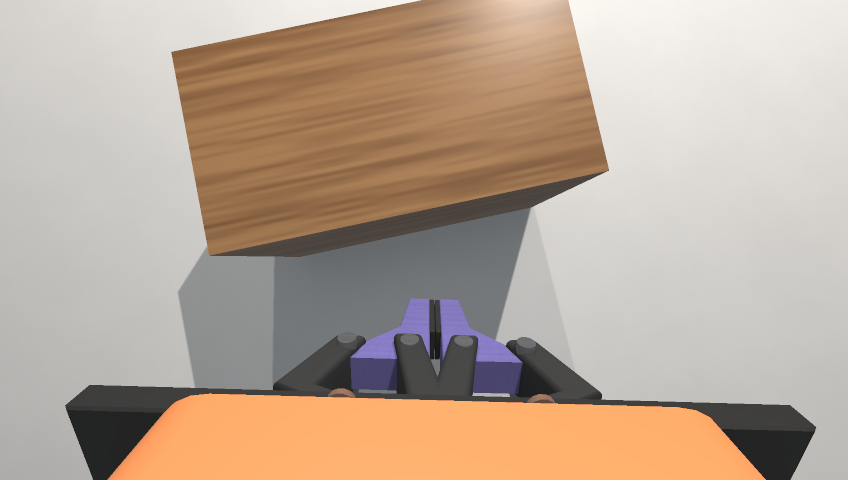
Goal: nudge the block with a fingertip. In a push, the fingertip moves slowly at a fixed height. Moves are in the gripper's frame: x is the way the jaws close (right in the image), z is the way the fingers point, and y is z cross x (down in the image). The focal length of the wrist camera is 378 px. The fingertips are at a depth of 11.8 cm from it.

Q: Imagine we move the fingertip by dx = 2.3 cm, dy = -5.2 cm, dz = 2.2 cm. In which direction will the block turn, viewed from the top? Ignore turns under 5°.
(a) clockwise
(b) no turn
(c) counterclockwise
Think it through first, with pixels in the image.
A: The push goes from [433, 312] to [509, 134].
In the image, it goes mostly up.
The center of mass is at [397, 149]. Projected to the push's height, it's at [390, 120].
The push's line passes right of the center of mass.
Pushing up, right of the center of mass, turns it counterclockwise.
Answer: c
